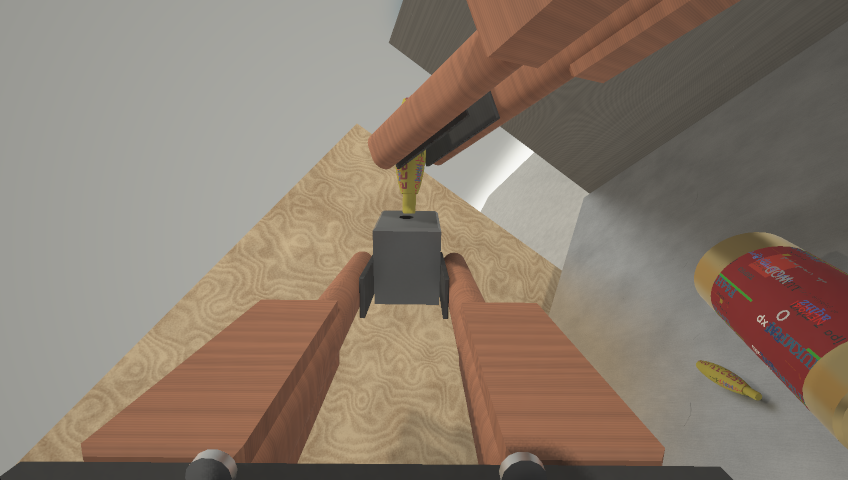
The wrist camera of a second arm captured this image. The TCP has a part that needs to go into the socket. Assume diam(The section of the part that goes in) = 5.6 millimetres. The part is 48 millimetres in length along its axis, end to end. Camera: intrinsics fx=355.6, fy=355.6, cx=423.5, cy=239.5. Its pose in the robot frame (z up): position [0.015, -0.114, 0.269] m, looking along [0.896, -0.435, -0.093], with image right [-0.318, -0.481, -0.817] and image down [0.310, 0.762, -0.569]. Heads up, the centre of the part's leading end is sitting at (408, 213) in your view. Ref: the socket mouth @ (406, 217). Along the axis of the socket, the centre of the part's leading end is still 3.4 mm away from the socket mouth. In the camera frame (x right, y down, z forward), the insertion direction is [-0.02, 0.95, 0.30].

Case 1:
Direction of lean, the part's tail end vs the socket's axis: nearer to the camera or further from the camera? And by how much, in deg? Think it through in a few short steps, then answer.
If it were straight, the part would be seen about 77° from end-on
It's seen about 91° from end-on
Its tail end leans 91 - 77 = 14° further from the camera, so its tip points nearer to the camera
=> Further, 14 degrees

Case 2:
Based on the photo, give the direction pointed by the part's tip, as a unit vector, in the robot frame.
[0.37, 0.75, -0.55]

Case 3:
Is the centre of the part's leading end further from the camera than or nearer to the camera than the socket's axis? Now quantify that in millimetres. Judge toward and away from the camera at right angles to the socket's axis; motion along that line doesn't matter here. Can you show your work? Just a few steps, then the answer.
Tip at (408, 213), socket at (406, 217)
Gap along the axis ≈ 3.4 mm
Pushed straight in, it lands at (408, 221)
Its miss has a component of 3.9 px nearer to the camera
Scale that way ≈ 0.55 px/mm
Offset = 3.9 / 0.55 = 7.1 mm
=> Nearer, 7.1 mm

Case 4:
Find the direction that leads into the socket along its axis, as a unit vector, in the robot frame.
[0.57, 0.60, -0.56]

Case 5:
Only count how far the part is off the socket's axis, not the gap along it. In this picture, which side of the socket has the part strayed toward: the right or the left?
It has strayed toward the right.

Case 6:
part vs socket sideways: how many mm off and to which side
1.1 mm, right

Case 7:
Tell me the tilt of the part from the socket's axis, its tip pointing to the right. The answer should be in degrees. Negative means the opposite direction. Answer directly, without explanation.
-1
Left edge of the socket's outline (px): (399, 217)
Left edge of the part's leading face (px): (403, 213)
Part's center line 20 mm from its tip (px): (410, 166)
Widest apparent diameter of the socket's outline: 14 px
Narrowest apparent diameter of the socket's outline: 3 px
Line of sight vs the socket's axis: 76 degrees
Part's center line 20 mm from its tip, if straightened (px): (409, 166)
